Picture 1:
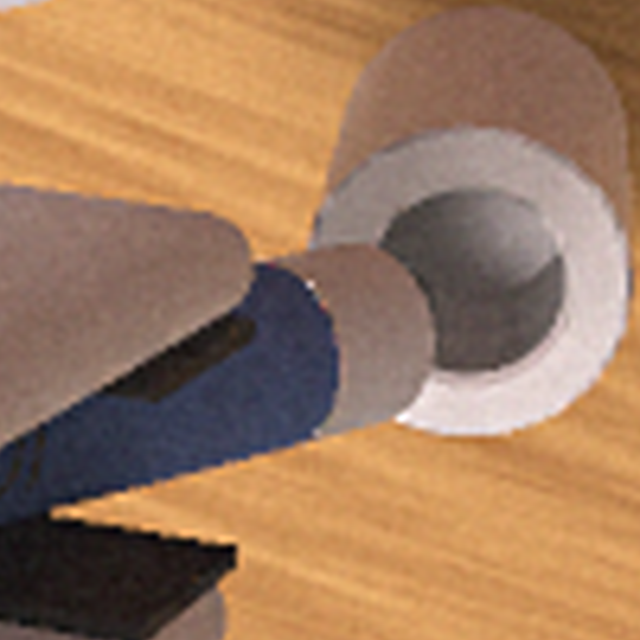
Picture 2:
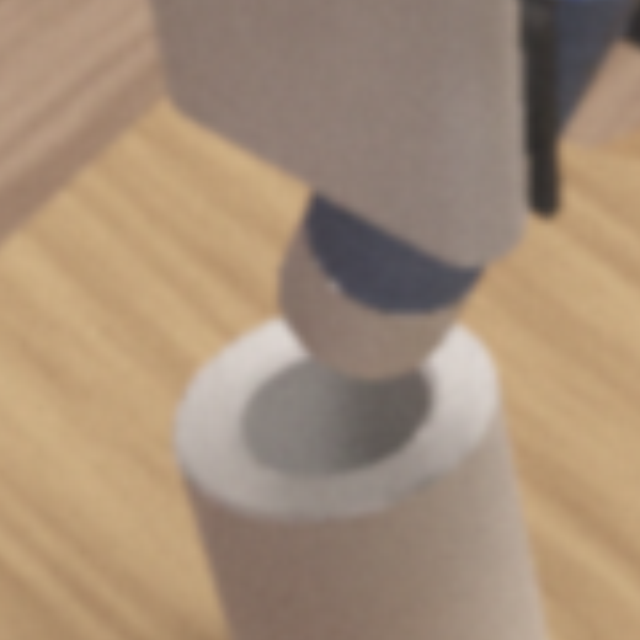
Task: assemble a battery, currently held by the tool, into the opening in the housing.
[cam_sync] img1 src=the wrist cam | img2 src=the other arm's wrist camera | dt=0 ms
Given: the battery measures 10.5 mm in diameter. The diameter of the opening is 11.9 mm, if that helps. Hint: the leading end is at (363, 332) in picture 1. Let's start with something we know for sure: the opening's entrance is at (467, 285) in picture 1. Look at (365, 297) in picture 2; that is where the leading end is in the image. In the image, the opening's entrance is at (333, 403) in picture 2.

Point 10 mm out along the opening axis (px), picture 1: (460, 342)
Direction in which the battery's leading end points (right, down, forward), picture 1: [0.62, 0.04, 0.79]
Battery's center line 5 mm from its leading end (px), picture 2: (383, 260)
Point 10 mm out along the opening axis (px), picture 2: (302, 278)
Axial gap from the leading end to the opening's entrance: 11 mm
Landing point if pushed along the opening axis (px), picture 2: (397, 437)
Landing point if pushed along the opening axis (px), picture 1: (376, 270)
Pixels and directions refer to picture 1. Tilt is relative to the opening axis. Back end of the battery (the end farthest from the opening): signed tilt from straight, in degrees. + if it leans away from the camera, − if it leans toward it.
-4°
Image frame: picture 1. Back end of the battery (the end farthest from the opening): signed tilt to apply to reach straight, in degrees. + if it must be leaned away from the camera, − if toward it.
4°
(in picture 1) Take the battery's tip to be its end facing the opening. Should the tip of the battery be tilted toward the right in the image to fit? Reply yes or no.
no
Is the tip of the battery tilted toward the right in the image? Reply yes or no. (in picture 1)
yes
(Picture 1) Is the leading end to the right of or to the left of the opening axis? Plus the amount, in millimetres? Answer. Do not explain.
6 mm left
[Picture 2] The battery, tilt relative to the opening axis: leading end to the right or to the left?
Left
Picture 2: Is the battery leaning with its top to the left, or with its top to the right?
Top to the right
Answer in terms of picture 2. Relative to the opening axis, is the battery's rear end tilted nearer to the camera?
Yes
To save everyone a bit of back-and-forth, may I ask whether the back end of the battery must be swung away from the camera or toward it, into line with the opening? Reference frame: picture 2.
Away
